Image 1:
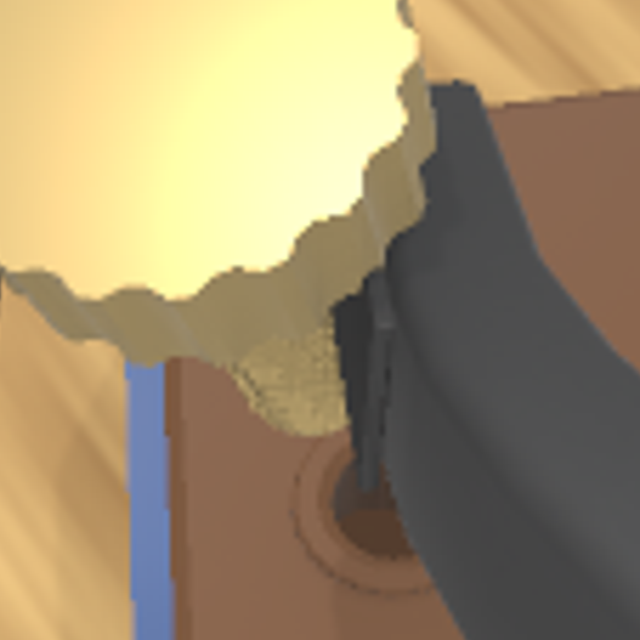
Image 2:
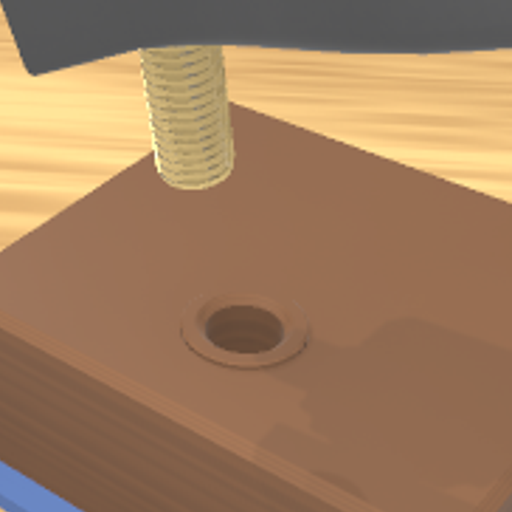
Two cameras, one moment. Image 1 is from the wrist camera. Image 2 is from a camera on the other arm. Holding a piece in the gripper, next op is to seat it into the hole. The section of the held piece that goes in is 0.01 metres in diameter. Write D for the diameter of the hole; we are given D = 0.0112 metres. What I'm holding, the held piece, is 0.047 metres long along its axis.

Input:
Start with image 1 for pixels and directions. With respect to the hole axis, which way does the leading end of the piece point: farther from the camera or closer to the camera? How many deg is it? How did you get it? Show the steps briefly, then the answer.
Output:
Leading end at (314, 375)
30 mm back along its center line: (229, 209)
If it were straight, that would be at (334, 199)
The difference has a component of 26.6 px closer to the camera
At about 16.08 px/mm, that's 26.6 / 16.08 = 1.7 mm
Its rear end leans asin(1.7 / 30) = 3° that way, so its leading end points farther from the camera
Final answer: 3° farther
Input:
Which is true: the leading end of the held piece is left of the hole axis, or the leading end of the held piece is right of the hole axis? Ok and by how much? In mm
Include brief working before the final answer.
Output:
Leading end at (314, 375), hole at (396, 497)
Gap along the axis ≈ 28.2 mm
Pushed straight in, it lands at (301, 475)
Its miss has a component of 98.1 px left
Scale that way ≈ 11.41 px/mm
Offset = 98.1 / 11.41 = 8.6 mm
Final answer: 8.6 mm left
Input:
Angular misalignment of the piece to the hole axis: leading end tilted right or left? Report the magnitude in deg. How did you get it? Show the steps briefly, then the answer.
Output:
Leading end at (314, 375)
30 mm back along its center line: (229, 209)
If it were straight, that would be at (334, 199)
The difference has a component of 99.8 px left
At about 18.15 px/mm, that's 99.8 / 18.15 = 5.5 mm
Its rear end leans asin(5.5 / 30) = 11° that way, so its leading end points right
Final answer: 11° right
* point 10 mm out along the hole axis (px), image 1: (407, 468)
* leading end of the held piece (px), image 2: (196, 166)
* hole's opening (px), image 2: (244, 322)
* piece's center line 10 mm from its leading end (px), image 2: (187, 103)
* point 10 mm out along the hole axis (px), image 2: (247, 263)
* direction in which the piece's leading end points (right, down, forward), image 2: [0.15, 0.75, 0.65]
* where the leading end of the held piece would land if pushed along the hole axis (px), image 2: (193, 342)
